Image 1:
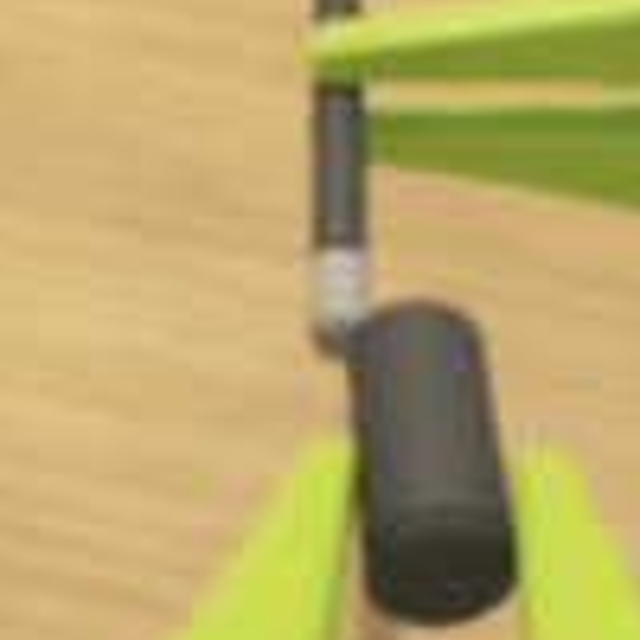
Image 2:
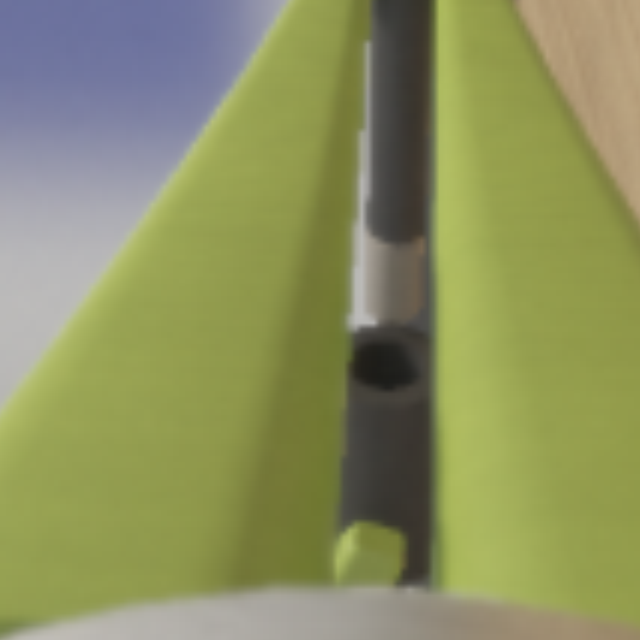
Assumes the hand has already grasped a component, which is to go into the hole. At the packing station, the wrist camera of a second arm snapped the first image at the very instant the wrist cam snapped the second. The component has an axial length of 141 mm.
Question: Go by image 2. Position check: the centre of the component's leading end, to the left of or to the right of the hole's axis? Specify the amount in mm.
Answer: 0 mm

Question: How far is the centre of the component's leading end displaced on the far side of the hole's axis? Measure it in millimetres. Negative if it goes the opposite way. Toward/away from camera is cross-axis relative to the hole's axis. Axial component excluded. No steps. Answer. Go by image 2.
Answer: 8

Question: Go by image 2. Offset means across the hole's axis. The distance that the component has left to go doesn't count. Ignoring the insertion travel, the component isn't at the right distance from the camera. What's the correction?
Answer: Bring it closer to the camera.

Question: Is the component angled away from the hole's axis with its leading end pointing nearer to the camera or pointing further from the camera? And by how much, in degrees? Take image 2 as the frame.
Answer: Further, 3°

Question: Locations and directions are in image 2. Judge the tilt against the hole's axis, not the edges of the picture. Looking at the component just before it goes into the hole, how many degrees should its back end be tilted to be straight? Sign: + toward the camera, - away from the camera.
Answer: -3°
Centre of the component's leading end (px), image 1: (340, 344)
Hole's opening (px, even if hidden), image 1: (415, 352)
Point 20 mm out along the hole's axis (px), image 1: (402, 242)
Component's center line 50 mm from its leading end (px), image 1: (338, 99)
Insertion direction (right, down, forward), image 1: [0.09, 0.65, -0.76]
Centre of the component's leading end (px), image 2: (391, 311)
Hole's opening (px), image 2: (386, 364)
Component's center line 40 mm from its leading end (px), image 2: (401, 52)
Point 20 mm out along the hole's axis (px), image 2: (390, 237)
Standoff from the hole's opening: 2 mm
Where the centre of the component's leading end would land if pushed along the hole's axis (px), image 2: (391, 322)
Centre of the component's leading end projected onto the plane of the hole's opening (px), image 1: (340, 355)

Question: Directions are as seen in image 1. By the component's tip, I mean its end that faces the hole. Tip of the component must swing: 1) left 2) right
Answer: 2

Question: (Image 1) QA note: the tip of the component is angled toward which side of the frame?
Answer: Left
